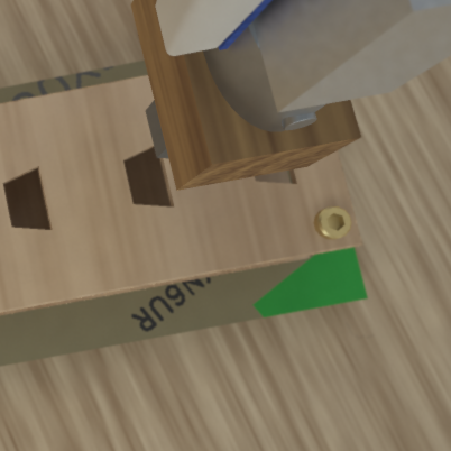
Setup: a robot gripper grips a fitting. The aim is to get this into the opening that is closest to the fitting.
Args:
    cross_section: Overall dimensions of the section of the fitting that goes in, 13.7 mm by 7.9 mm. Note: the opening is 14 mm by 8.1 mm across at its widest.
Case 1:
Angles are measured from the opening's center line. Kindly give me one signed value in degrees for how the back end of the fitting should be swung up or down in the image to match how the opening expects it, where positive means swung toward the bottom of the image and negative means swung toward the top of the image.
+2°

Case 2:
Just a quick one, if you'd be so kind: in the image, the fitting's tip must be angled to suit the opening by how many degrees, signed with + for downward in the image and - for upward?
-2°

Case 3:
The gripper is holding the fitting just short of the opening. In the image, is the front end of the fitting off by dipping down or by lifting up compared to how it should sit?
down

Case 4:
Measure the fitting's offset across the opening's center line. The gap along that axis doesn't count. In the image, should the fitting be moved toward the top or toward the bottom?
Bottom

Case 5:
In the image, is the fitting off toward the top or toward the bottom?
Top

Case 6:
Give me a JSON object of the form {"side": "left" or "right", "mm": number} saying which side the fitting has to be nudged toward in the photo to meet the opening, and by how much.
{"side": "left", "mm": 1}

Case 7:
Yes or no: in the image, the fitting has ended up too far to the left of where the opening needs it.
No

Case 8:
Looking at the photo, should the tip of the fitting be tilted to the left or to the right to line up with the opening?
To the right.

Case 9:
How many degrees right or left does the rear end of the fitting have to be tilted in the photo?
2° left.

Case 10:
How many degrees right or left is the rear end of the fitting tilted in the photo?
2° right.
